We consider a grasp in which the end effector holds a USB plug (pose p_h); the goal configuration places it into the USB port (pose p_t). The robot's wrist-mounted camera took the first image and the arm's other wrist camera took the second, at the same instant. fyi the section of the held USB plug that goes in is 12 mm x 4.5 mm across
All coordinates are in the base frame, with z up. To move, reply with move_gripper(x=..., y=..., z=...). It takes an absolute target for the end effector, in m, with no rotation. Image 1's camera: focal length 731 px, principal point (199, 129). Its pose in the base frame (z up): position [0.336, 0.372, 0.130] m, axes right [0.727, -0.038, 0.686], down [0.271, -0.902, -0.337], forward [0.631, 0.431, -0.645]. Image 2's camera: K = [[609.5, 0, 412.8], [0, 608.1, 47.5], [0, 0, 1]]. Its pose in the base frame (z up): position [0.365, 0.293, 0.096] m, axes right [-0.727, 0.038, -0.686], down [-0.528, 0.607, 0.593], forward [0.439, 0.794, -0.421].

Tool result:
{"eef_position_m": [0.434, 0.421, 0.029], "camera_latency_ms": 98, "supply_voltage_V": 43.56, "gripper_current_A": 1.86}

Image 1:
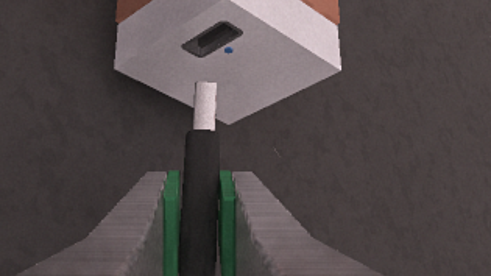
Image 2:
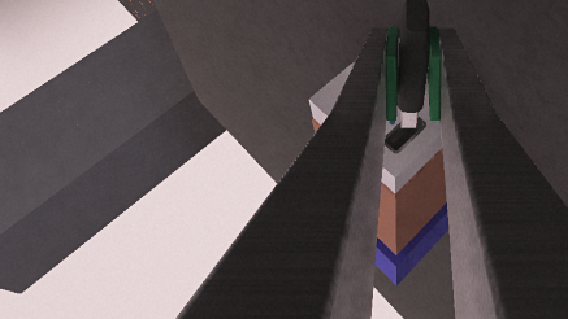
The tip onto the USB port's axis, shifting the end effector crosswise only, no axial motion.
move_gripper(x=0.435, y=0.421, z=0.030)

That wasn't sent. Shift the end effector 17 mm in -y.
move_gripper(x=0.434, y=0.404, z=0.029)
